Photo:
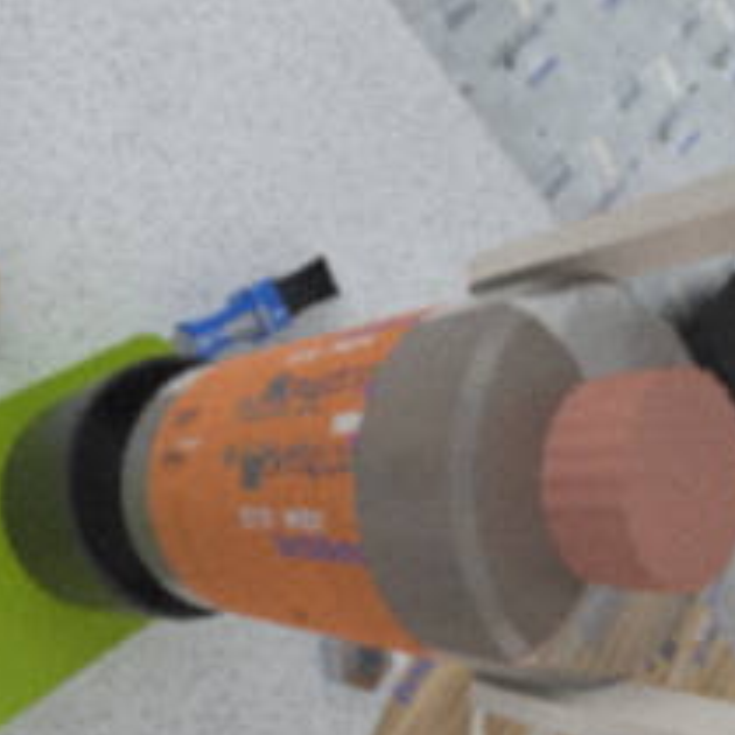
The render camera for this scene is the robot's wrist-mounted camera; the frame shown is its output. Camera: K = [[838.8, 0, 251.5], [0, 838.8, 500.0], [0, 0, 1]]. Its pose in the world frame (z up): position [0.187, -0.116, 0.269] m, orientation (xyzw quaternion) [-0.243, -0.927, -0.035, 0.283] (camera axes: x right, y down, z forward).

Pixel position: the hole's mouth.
(190, 486)
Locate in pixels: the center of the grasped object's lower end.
(231, 487)
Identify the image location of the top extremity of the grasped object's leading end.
(216, 373)
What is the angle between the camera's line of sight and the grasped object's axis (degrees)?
31 degrees
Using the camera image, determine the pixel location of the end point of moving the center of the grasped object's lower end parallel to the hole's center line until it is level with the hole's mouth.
(205, 491)
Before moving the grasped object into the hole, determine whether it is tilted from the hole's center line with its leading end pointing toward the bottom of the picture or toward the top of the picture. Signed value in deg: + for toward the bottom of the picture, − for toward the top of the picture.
-4
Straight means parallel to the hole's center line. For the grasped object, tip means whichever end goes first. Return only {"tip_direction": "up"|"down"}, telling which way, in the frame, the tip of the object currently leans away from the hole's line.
{"tip_direction": "up"}
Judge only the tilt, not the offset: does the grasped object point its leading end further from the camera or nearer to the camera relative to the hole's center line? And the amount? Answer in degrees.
further, 1 degree
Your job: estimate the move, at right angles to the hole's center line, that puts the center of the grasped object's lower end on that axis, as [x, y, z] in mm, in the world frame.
[3.2, -3.3, 0.0]
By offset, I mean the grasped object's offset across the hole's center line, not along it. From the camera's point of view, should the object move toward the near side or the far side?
Toward the near side.
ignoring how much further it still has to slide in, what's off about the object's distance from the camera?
it's too far
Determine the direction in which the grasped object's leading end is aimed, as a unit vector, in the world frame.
[-0.04, -0.07, -1.00]
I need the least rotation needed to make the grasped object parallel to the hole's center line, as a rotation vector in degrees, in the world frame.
[4, -2, 0]
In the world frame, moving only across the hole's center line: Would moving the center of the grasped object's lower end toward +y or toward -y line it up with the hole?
-y
